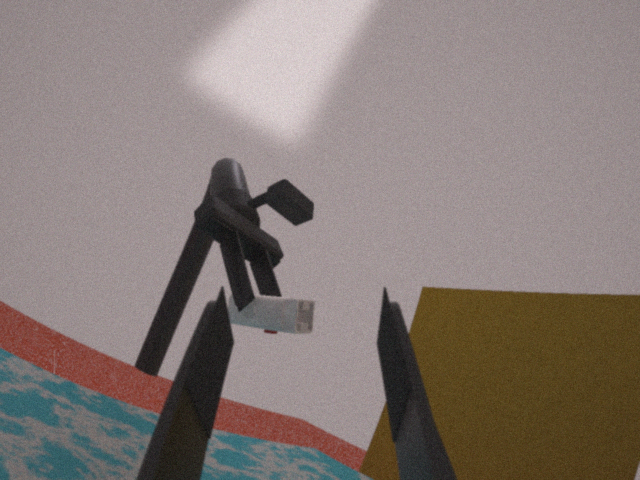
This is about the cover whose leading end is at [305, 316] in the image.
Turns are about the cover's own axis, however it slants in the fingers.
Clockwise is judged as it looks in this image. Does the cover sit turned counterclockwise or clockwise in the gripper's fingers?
Counterclockwise
